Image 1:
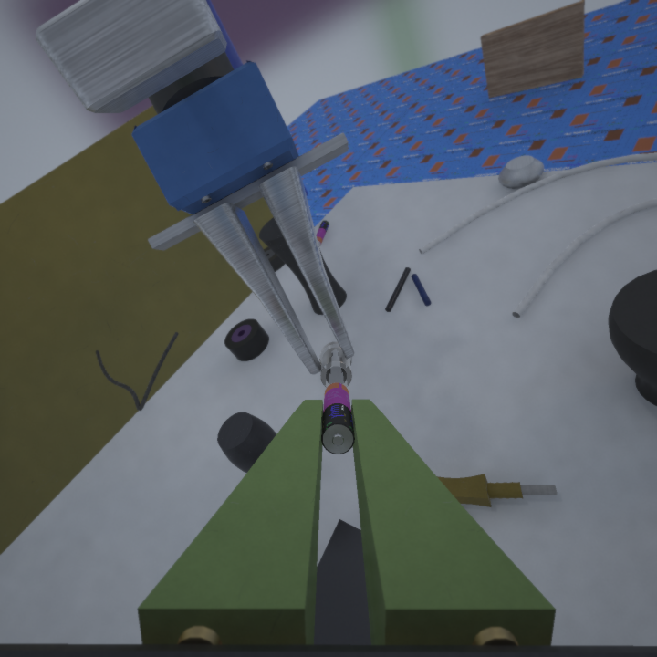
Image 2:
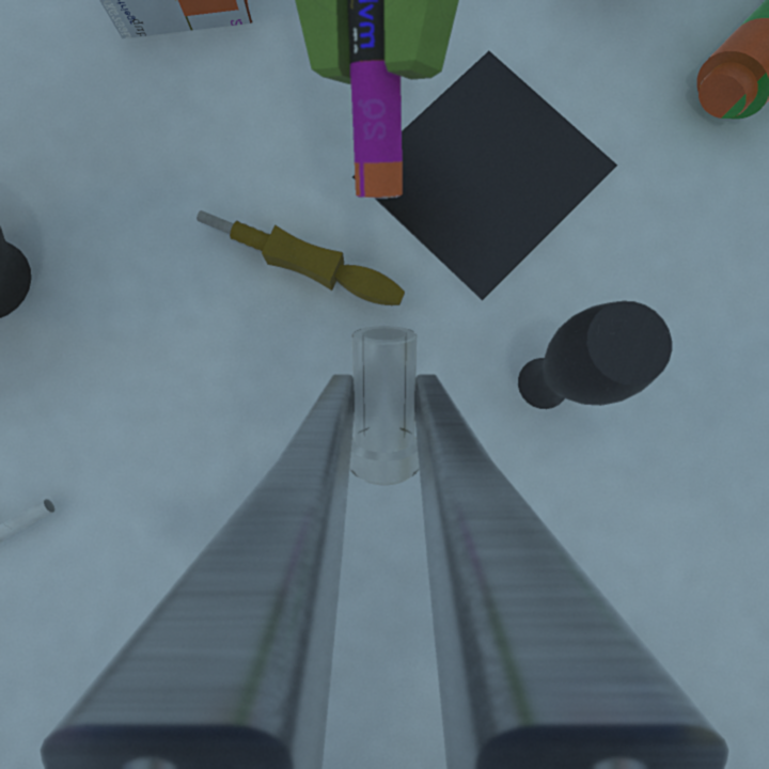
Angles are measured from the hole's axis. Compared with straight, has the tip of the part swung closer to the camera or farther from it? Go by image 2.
farther

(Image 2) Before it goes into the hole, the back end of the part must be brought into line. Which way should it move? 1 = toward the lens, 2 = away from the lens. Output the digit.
2

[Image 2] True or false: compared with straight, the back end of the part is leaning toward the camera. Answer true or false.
true

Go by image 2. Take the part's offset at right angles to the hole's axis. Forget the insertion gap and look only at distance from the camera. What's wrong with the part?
Too close to the camera.

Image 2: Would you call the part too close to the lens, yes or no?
Yes

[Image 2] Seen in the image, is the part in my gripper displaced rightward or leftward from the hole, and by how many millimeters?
Leftward, 1 mm

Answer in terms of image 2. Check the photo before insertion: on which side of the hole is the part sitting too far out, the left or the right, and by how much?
The left, 1 mm

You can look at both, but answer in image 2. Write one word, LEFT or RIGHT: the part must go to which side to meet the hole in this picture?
RIGHT
